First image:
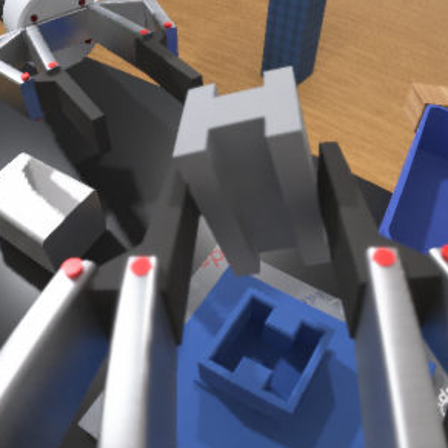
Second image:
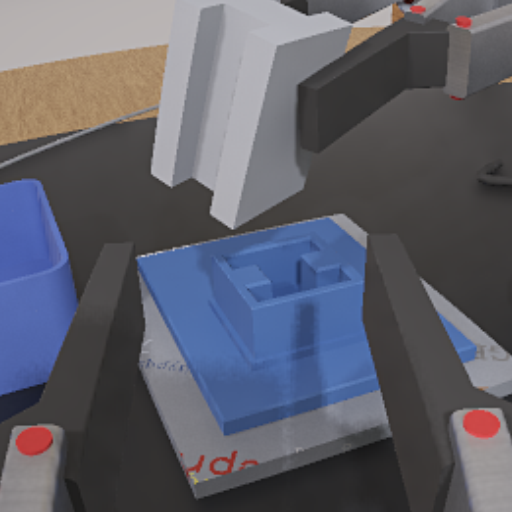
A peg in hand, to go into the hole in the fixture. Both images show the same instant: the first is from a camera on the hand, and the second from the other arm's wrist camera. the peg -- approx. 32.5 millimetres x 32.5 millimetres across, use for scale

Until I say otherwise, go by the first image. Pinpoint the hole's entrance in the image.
(269, 346)
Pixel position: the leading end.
(279, 232)
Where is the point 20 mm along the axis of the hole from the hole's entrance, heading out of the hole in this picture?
(274, 325)
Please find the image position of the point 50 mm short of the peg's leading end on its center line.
(241, 120)
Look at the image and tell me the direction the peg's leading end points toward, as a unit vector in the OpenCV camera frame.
[0.22, 0.66, 0.72]
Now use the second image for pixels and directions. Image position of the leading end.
(228, 180)
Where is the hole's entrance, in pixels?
(286, 266)
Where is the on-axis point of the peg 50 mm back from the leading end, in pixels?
(262, 26)
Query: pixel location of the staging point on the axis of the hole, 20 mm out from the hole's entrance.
(285, 214)
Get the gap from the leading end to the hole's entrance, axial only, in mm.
40.9 mm
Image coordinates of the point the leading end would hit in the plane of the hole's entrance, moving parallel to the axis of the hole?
(235, 298)
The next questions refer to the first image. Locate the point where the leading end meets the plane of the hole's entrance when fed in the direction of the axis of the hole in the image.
(268, 290)
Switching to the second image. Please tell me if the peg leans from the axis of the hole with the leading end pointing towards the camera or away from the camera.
Away
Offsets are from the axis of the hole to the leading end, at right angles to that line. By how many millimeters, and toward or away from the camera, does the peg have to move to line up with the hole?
20.1 mm away from the camera.
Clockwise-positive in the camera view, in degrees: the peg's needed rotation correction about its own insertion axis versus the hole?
30°
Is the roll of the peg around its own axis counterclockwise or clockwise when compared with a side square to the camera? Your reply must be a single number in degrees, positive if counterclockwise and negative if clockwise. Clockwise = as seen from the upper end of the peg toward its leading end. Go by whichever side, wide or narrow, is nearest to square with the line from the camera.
-35
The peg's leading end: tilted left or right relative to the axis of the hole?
Left
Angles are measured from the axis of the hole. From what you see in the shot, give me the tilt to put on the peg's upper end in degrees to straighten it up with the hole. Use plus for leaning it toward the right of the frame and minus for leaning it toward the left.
-13°
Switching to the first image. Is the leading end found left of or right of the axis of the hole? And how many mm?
Left, 5.2 mm
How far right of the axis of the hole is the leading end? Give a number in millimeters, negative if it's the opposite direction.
-5.2
